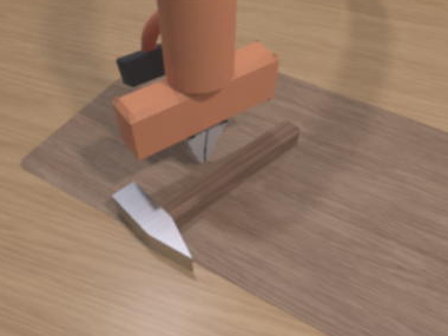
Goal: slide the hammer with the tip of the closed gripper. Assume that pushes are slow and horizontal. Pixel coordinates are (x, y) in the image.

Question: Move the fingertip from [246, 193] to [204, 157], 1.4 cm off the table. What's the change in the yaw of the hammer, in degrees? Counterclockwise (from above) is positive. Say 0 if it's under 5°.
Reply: 30
